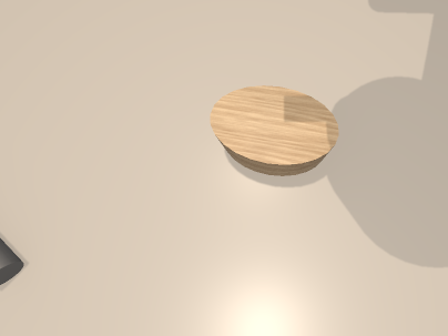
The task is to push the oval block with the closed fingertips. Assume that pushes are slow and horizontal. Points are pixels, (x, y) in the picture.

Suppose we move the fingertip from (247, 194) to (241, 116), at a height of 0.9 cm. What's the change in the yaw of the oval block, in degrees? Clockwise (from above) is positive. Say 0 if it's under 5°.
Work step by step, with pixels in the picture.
In the picture, it goes mostly up.
The center of mass is at (274, 135). Projected to the push's height, it's at (274, 140).
The push's line passes left of the center of mass.
Pushing up, left of the center of mass, turns it clockwise.
Answer: 53
